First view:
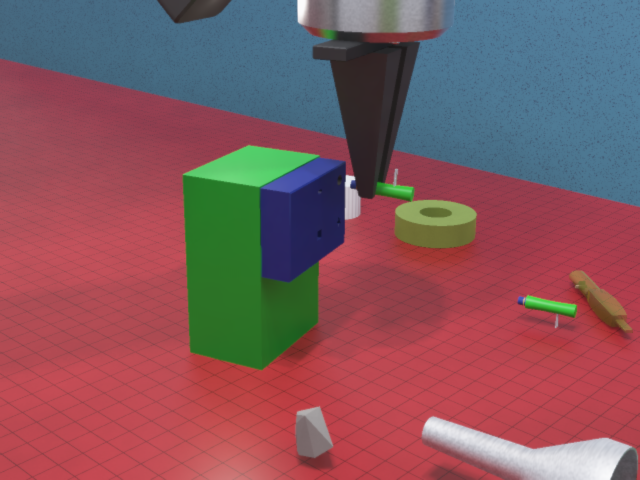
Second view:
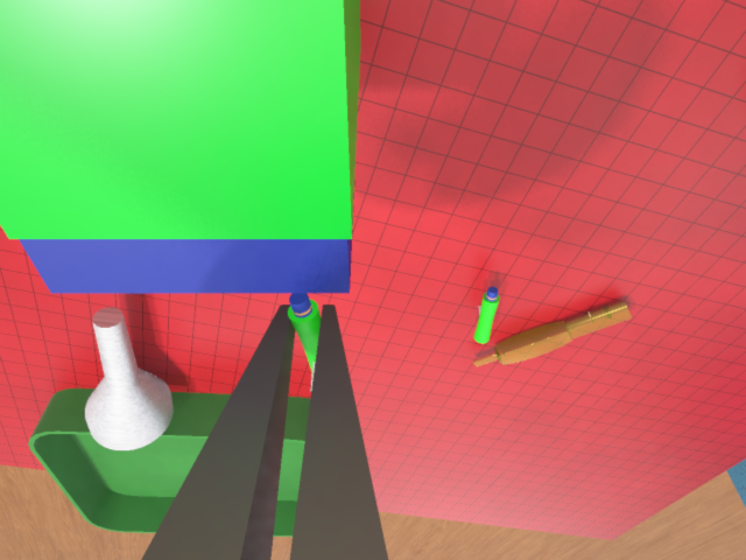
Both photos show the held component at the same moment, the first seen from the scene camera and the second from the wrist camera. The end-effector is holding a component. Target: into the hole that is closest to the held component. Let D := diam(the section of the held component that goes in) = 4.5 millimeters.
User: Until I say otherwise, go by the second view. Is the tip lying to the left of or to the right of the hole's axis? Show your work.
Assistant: Tip at (298, 297), hole at (313, 269)
Gap along the axis ≈ 8.4 mm
Pushed straight in, it lands at (294, 270)
Its miss has a component of 18.6 px to the left
Scale that way ≈ 4.67 px/mm
Offset = 18.6 / 4.67 = 4.0 mm
Answer: Left
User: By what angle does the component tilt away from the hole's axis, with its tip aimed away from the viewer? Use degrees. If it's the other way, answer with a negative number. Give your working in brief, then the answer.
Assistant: Tip at (298, 297)
10 mm back along its center line: (308, 324)
If it were straight, that would be at (302, 326)
The difference has a component of 1.2 px away from the viewer
At about 3.11 px/mm, that's 1.2 / 3.11 = 0.4 mm
Its back end leans asin(0.4 / 10) = 2° that way, so its tip points toward the viewer
Answer: -2
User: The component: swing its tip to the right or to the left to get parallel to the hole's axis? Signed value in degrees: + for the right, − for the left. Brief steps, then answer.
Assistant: Tip at (298, 297)
10 mm back along its center line: (308, 324)
If it were straight, that would be at (302, 326)
The difference has a component of 6.1 px to the right
At about 4.2 px/mm, that's 6.1 / 4.2 = 1.5 mm
Its back end leans asin(1.5 / 10) = 9° that way, so its tip points to the left
Answer: 9
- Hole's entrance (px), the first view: (339, 180)
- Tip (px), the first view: (351, 184)
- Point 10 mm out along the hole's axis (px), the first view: (357, 182)
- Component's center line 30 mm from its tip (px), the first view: (409, 194)
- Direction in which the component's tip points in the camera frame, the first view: [-0.94, -0.18, 0.28]
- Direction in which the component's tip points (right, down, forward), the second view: [-0.14, -0.67, -0.73]
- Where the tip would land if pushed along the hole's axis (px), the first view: (336, 181)
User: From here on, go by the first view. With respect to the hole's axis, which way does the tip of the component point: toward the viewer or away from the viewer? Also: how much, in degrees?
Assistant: Toward, 9°
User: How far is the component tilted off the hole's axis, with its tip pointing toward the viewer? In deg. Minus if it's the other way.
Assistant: 9
